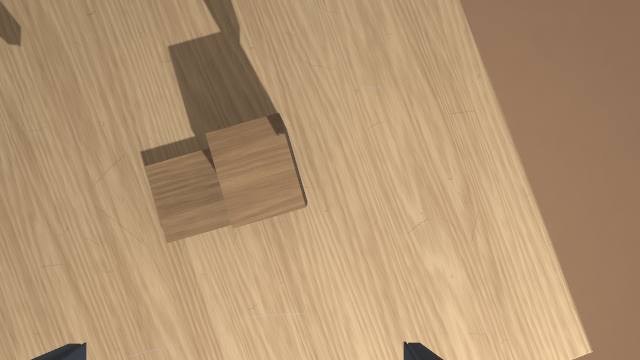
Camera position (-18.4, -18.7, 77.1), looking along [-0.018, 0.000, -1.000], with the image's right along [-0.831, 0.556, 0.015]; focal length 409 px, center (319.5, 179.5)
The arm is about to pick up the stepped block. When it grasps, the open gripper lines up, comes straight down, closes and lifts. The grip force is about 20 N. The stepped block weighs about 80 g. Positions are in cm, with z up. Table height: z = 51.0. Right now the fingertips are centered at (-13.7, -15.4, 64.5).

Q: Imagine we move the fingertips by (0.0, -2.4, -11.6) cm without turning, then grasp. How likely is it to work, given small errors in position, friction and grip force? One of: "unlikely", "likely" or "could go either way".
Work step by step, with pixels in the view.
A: Open fingertips: (173, 240) and (337, 240)
Their height above the table: 1.9 cm
Way in: clear.
Between the pads: nothing. They close 0.7 cm to the side of it.
Answer: unlikely
